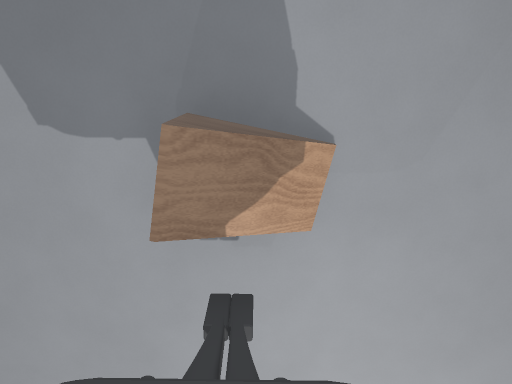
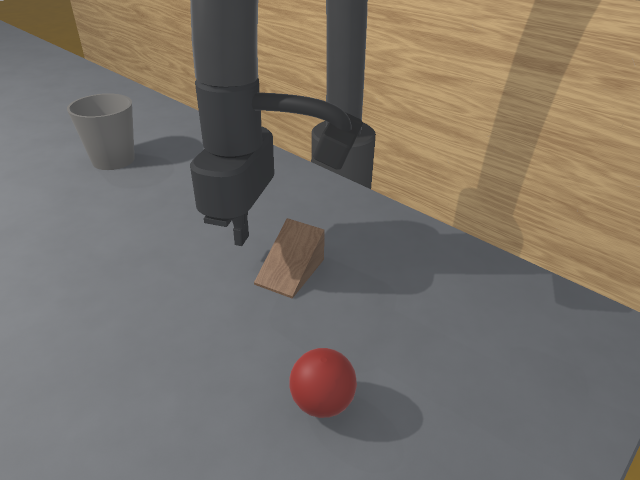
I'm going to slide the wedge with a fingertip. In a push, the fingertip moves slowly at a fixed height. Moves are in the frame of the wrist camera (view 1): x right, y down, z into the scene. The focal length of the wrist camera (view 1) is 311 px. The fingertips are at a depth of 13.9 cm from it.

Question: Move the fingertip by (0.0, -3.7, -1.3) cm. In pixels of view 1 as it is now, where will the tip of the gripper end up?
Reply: (230, 220)

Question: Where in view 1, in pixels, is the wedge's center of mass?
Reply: (230, 178)

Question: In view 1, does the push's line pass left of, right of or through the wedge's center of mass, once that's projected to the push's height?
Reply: Through it

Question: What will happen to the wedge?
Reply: It slides along with almost no turn.

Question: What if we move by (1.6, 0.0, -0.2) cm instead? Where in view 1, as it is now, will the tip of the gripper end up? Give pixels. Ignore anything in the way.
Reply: (267, 301)

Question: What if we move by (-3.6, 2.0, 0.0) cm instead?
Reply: (150, 344)
